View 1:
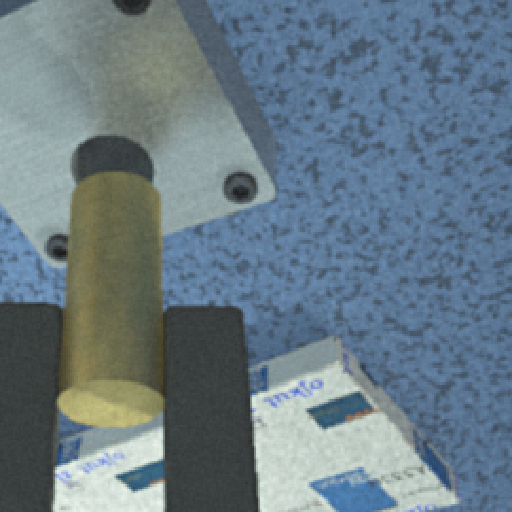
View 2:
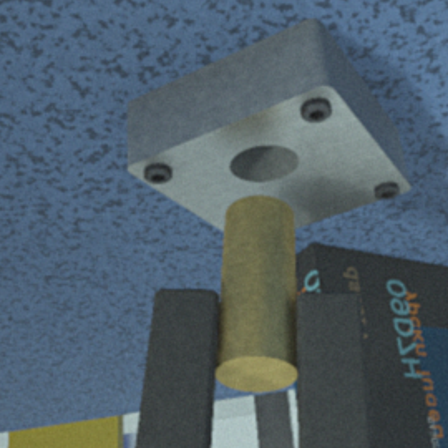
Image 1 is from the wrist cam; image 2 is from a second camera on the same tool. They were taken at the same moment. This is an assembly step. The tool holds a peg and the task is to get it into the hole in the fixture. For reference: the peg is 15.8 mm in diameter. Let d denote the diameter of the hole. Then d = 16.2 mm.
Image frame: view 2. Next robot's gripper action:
Tilt the peg's rear end 6° right and 12° to the far side, pivoting on its tip. Move the peg 2.4 mm right and 2.6 mm to the near side. Then push it straight in.
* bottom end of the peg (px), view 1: (115, 201)
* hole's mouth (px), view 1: (112, 169)
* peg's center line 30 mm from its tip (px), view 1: (112, 353)
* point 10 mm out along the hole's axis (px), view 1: (104, 204)
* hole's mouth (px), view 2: (264, 164)
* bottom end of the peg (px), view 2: (259, 217)
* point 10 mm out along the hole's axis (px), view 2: (268, 202)
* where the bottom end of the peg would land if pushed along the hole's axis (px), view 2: (254, 171)
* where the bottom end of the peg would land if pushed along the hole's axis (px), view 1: (124, 159)
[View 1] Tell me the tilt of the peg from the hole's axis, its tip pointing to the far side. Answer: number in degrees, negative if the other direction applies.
-10
